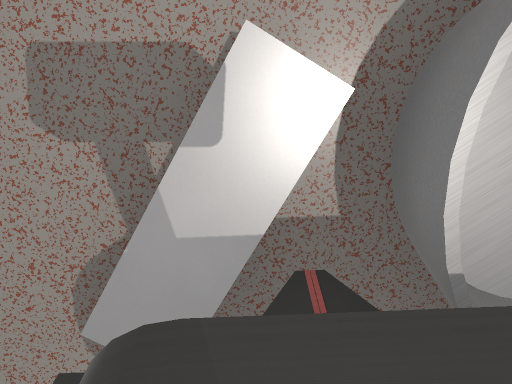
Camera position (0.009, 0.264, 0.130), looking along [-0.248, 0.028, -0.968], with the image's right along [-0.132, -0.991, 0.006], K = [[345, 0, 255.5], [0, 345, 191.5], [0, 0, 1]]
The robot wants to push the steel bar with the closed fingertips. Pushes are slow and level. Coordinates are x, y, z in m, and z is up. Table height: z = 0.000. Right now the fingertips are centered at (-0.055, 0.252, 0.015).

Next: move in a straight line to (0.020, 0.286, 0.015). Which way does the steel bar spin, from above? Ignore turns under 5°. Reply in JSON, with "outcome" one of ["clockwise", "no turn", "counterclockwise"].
{"outcome": "counterclockwise"}
